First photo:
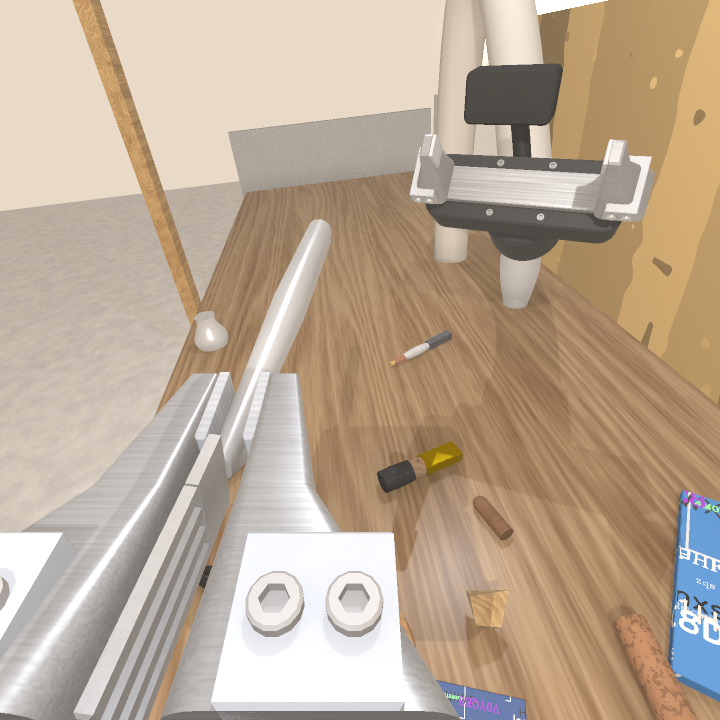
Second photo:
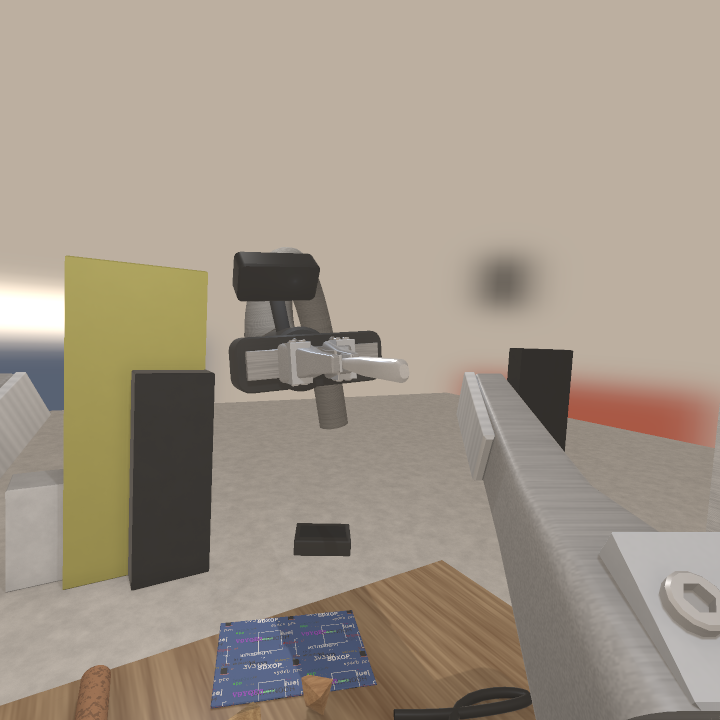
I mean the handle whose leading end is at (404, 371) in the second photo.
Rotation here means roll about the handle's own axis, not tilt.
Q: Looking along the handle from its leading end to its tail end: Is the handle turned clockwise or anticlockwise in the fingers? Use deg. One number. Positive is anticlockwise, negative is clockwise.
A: 5
